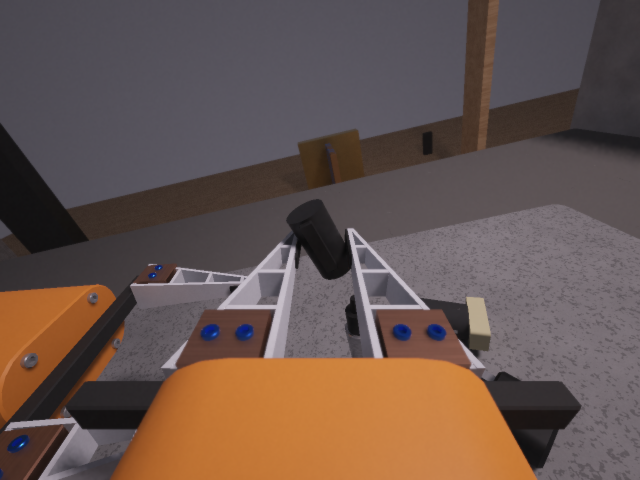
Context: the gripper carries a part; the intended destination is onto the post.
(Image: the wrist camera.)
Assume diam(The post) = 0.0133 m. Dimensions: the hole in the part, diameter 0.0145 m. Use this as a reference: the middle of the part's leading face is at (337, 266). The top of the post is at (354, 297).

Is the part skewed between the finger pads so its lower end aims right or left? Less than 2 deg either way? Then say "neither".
Right

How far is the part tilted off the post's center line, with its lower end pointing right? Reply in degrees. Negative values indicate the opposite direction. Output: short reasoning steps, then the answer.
Lower end at (337, 266)
30 mm back along its center line: (306, 214)
If it were straight, that would be at (324, 208)
The difference has a component of 18.7 px left
At about 2.45 px/mm, that's 18.7 / 2.45 = 7.6 mm
Its back end leans asin(7.6 / 30) = 15° that way, so its lower end points right
Answer: 15

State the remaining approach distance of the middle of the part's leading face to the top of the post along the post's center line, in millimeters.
20.8 mm

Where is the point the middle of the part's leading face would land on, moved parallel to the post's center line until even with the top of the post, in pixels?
(344, 299)
